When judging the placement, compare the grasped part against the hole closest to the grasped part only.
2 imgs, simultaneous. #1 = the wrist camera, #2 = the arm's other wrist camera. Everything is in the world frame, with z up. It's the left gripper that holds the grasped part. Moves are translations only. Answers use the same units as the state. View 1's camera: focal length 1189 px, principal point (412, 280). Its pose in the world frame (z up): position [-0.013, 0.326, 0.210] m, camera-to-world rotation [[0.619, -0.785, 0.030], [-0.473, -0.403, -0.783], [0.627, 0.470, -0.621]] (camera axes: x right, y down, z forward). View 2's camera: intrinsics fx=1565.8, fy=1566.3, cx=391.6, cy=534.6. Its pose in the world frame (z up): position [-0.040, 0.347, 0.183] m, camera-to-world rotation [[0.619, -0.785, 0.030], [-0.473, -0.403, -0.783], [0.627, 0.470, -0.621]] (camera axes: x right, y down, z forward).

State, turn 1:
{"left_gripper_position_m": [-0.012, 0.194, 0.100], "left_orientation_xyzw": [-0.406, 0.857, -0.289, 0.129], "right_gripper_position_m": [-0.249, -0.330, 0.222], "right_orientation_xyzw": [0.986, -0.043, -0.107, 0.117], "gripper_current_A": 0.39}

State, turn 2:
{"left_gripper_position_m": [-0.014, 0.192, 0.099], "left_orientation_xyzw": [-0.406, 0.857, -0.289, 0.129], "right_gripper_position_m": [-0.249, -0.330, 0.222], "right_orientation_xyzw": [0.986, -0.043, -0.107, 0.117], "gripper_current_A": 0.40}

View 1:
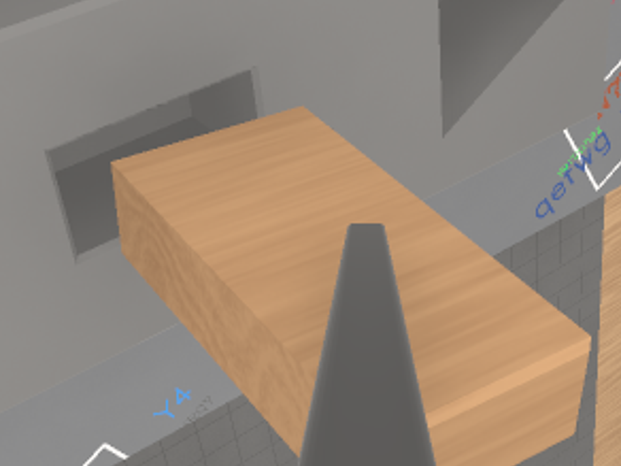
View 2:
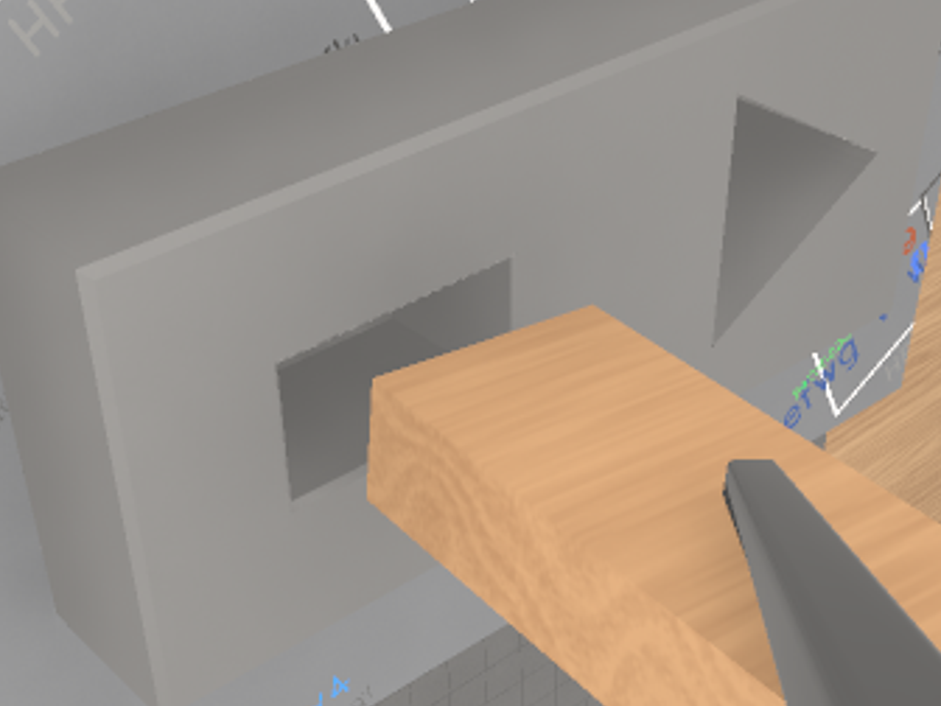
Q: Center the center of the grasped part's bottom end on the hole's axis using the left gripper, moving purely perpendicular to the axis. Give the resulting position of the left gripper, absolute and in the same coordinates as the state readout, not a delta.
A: [-0.017, 0.191, 0.099]

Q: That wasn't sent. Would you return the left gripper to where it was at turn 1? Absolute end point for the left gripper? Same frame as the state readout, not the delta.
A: [-0.012, 0.194, 0.100]

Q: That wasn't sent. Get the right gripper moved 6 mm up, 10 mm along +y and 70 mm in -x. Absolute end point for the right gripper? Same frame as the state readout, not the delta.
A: [-0.319, -0.320, 0.228]
